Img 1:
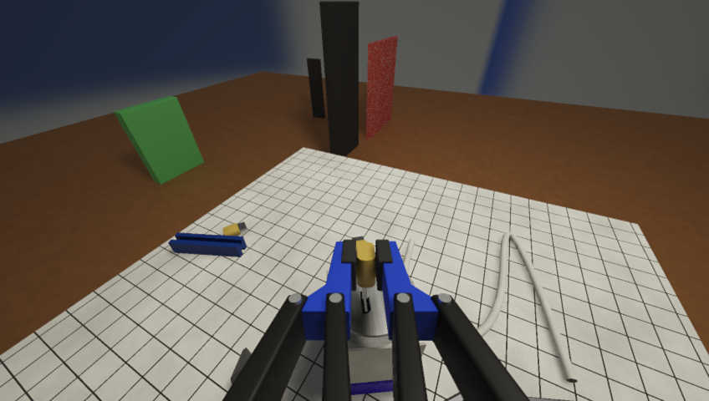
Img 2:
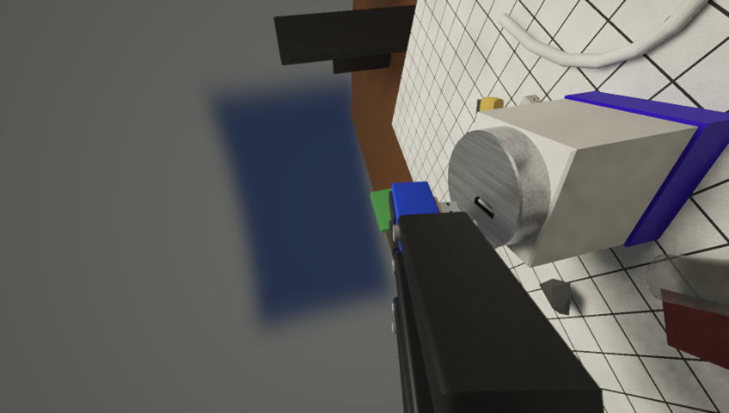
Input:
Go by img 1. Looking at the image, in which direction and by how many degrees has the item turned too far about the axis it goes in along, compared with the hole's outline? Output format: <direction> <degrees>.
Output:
clockwise 5
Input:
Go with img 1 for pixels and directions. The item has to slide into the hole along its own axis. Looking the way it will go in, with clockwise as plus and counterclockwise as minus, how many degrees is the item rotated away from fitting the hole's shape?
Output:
+5°
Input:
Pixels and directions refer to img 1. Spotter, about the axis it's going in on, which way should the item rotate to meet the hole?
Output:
Counterclockwise
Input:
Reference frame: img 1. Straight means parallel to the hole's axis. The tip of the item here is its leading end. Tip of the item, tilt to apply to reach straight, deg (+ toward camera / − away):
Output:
-13°
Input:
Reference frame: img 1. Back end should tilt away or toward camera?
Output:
toward
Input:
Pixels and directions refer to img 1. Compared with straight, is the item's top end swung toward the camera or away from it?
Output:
The top end is swung away from the camera.
